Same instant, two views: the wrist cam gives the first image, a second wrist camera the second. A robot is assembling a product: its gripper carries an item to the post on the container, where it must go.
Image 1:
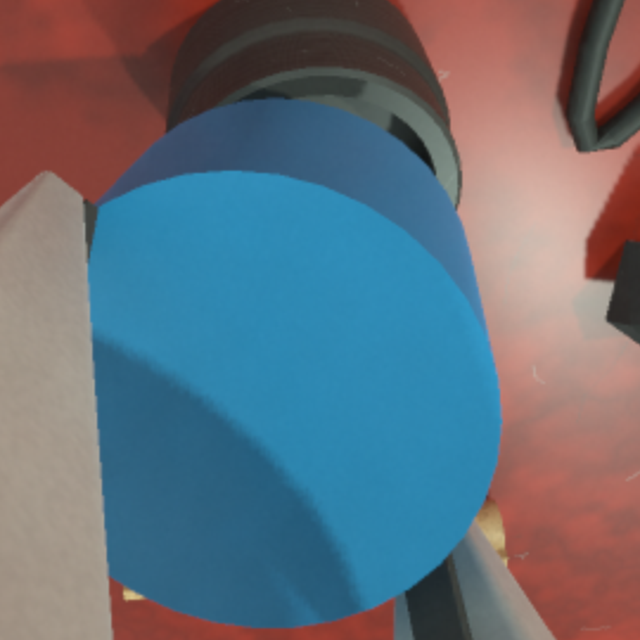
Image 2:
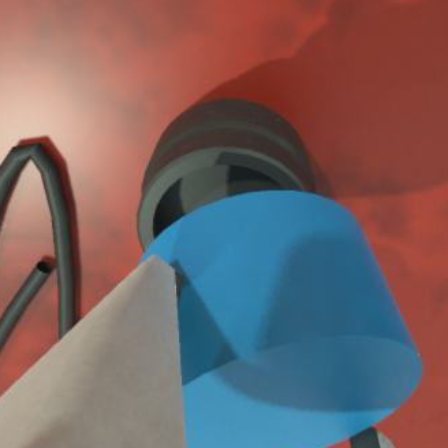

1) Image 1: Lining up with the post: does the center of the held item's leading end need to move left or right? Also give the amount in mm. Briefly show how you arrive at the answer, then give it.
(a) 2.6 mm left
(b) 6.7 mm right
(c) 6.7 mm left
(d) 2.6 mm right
Leading end at [281, 281], post at [317, 200]
Gap along the axis ≈ 17.9 mm
Pushed straight on, it lands at [274, 202]
Its miss has a component of 43.6 px left
Scale that way ≈ 6.52 px/mm
Offset = 43.6 / 6.52 = 6.7 mm
So: b

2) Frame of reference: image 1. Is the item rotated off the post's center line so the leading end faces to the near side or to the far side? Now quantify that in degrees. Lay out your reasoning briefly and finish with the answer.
Leading end at [281, 281]
30 mm back along its center line: [246, 403]
If it were straight, that would be at [299, 471]
The difference has a component of 60.4 px to the near side
At about 6.48 px/mm, that's 60.4 / 6.48 = 9.3 mm
Its tail end leans asin(9.3 / 30) = 18° that way, so its leading end points to the far side
So: 18 degrees to the far side

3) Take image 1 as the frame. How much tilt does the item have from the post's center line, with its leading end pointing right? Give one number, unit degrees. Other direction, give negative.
8

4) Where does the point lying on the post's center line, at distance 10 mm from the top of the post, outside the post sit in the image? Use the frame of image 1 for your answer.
[324, 241]

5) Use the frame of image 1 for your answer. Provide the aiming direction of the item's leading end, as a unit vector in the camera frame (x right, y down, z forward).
[0.12, -0.21, 0.97]

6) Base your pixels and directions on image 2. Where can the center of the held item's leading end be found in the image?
[254, 273]

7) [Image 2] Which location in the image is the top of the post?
[227, 232]

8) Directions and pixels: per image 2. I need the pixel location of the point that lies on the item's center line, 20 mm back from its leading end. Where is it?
[274, 354]

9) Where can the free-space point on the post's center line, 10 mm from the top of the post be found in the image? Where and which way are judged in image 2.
[226, 255]

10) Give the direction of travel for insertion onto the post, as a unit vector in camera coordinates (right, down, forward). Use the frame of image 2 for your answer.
[-0.07, -0.49, 0.87]

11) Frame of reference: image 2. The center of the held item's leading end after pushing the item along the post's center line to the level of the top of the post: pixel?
[254, 230]
